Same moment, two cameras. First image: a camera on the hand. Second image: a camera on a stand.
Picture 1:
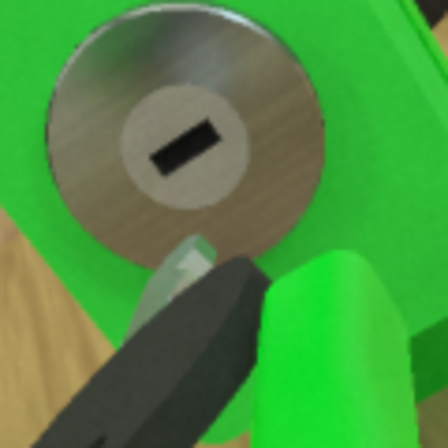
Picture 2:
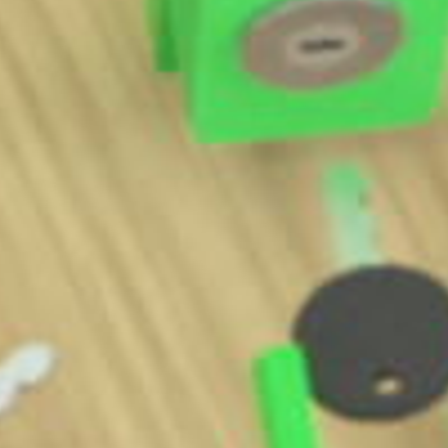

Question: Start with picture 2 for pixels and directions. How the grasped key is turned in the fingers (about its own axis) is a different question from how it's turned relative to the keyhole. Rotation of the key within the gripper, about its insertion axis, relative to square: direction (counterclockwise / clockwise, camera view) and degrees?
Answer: counterclockwise, 14°
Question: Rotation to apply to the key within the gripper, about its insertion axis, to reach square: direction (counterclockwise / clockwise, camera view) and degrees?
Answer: clockwise, 14°
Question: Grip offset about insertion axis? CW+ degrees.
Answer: -14°
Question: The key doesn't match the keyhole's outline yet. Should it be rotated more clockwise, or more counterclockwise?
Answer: It should be rotated more clockwise.
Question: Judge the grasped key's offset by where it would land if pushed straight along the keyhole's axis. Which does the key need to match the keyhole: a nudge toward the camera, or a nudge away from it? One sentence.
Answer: It needs a nudge toward the camera.
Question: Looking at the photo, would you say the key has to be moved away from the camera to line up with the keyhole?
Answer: No
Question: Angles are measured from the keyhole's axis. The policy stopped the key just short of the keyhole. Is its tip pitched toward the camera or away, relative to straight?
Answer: Its tip is pitched away from the camera.
